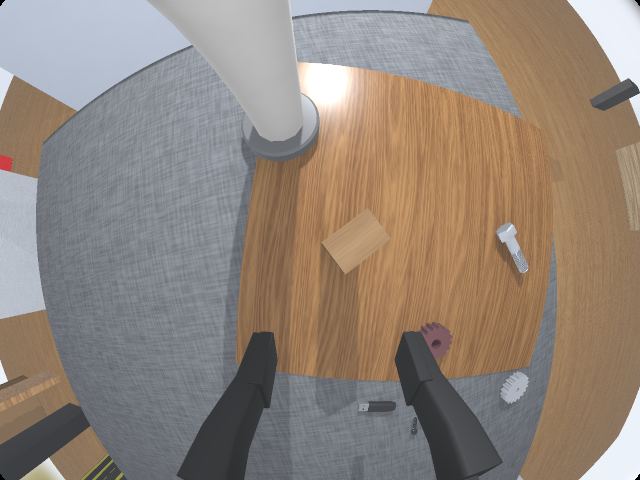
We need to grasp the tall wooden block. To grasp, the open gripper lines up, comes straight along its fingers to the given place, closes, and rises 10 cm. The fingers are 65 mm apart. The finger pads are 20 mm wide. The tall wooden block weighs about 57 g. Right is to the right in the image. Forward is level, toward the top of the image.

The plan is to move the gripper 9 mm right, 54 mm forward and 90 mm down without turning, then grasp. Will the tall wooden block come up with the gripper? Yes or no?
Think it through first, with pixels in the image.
Open fingertips: [303, 244] and [379, 246]
Their height above the table: 56 mm
Way in: clear.
The fingers overlap it by 59 mm from their tips.
Width at the pads: 39 mm
Once gripped, the pads press on it head-on.
Weight: about 57 g
Center of mass: [345, 242]
The pads can hold that.
Answer: Yes

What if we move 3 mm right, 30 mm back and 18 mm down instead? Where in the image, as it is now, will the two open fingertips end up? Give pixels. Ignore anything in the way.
[288, 378] and [390, 377]

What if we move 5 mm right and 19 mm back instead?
[287, 378] and [403, 375]

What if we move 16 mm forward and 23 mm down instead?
[281, 307] and [389, 307]

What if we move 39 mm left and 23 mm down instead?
[223, 328] and [325, 334]

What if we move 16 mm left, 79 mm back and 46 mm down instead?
[271, 408] and [352, 410]

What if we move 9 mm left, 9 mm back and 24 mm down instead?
[268, 344] and [372, 346]

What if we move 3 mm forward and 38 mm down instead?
[285, 320] and [382, 320]

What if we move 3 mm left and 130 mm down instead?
[294, 296] and [357, 297]
